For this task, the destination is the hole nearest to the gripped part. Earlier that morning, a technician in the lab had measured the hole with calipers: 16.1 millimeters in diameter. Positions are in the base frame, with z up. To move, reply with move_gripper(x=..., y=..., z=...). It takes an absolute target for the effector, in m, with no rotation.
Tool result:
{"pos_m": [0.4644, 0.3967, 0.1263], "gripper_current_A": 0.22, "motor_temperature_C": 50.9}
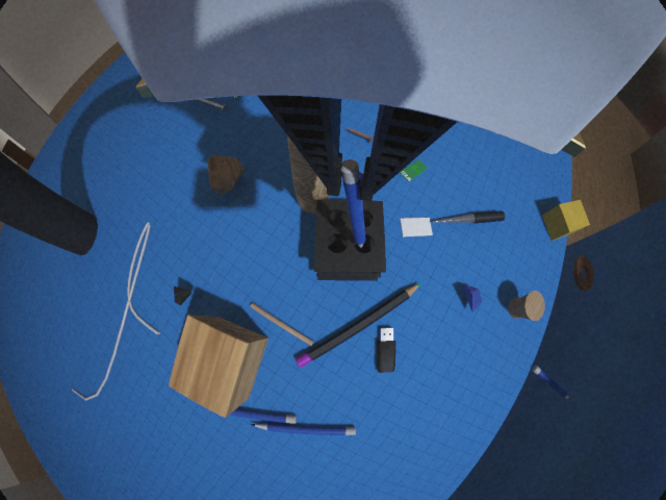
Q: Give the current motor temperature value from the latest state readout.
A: 50.9 C
